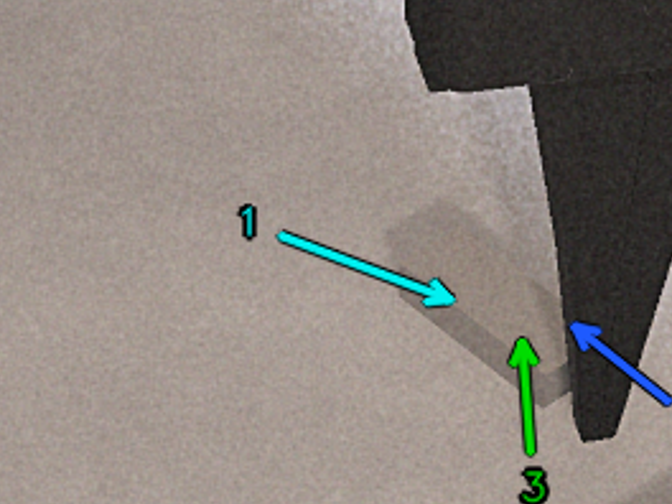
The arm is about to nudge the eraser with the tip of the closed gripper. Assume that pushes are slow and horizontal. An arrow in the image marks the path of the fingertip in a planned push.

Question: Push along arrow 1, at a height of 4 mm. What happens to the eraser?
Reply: It slides along with almost no turn.
